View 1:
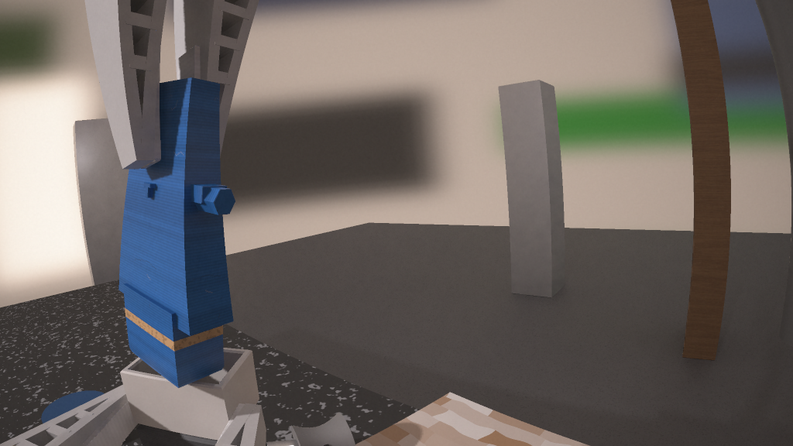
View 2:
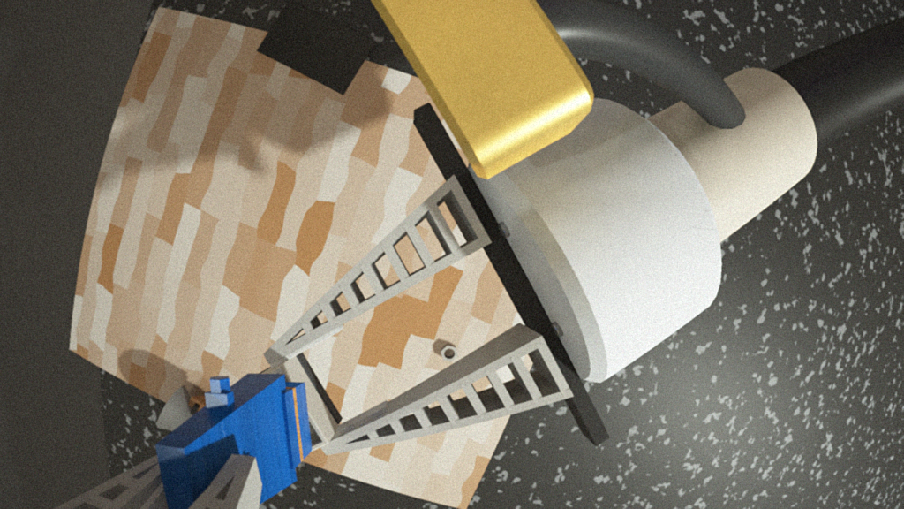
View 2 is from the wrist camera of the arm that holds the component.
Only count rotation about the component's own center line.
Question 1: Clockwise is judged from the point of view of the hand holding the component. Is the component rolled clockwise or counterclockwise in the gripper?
Counterclockwise
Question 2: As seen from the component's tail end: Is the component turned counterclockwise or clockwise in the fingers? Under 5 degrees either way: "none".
none
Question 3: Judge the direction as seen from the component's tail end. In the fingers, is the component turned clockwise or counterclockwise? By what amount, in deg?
Counterclockwise, 4 degrees
